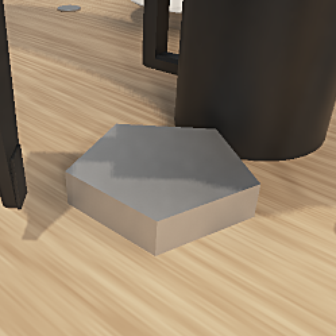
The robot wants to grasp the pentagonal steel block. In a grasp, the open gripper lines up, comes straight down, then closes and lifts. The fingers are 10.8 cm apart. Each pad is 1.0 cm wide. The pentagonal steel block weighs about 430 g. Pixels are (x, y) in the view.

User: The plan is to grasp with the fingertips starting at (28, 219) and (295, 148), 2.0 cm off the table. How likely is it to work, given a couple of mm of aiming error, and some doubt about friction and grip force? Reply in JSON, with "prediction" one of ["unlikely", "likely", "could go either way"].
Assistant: {"prediction": "unlikely"}
